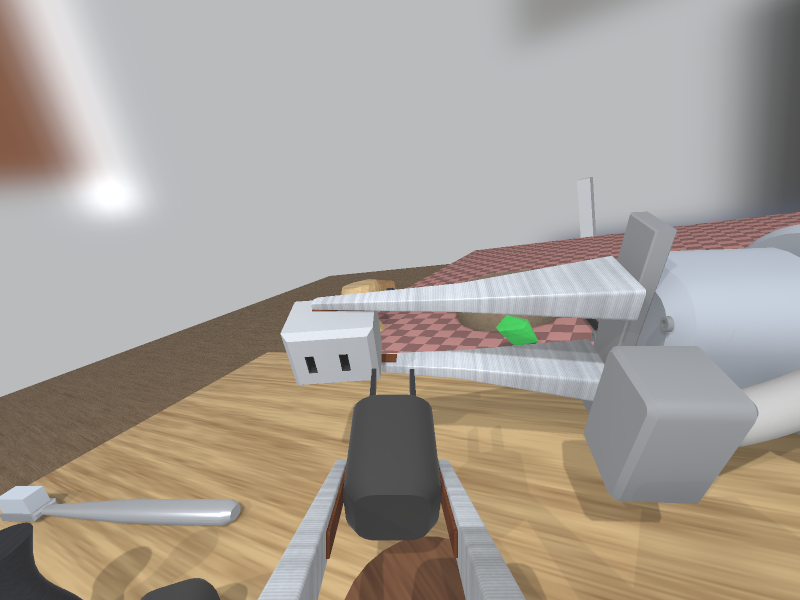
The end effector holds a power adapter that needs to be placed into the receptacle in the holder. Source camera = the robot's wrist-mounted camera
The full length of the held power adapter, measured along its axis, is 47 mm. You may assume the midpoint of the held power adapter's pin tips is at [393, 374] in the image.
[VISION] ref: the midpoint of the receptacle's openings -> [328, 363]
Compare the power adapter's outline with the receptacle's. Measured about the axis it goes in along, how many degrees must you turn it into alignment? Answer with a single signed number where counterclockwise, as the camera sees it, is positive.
+5 degrees

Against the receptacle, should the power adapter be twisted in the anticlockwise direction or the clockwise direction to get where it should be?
anticlockwise

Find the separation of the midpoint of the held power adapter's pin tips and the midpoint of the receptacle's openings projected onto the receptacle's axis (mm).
11 mm

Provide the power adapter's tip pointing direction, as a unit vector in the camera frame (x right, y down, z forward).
[-0.01, -0.54, 0.84]

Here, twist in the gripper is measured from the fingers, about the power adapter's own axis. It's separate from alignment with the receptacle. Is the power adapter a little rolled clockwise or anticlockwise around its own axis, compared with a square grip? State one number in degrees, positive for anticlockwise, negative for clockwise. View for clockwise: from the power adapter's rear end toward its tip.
0

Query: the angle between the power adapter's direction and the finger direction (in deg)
33°

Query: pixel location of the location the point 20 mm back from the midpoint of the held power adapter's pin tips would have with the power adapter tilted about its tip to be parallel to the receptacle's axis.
[392, 423]

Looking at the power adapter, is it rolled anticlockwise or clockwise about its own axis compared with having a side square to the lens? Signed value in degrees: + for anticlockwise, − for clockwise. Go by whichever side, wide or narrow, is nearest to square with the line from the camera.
0

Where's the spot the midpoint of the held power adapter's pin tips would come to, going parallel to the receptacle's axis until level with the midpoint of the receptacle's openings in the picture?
[393, 353]

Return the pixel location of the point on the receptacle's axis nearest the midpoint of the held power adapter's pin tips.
[322, 386]

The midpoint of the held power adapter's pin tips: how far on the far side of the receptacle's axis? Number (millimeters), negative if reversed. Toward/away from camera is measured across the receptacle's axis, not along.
-9

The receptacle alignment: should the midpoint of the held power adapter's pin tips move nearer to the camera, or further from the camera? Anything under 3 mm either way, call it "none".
further

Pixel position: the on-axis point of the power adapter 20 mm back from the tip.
[392, 423]

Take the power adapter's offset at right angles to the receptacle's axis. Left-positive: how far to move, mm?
23 mm

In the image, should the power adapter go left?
Yes
